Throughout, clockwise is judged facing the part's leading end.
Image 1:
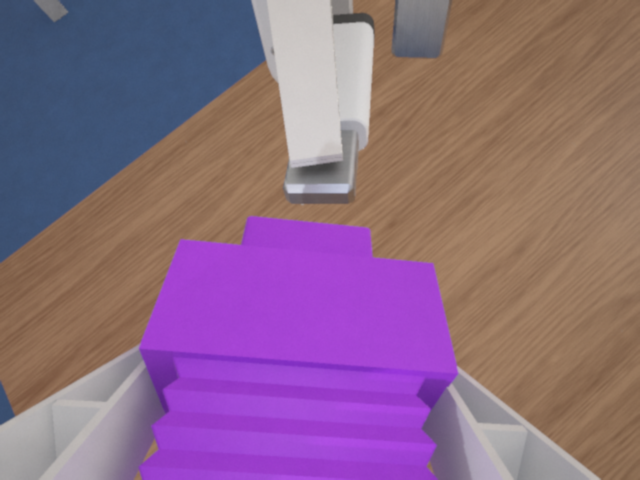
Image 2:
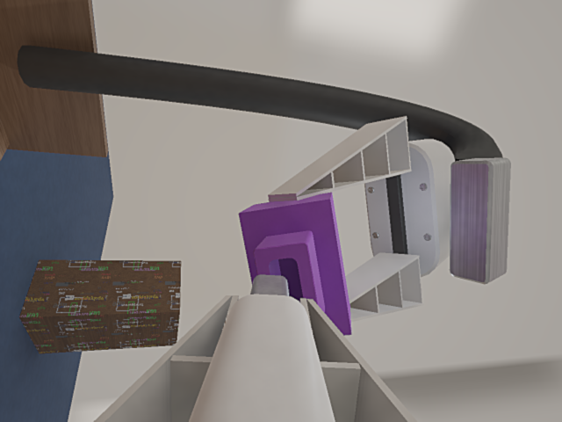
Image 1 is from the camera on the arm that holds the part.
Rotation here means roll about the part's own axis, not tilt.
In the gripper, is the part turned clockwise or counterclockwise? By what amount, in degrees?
Counterclockwise, 2 degrees

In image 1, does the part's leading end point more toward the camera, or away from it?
Away
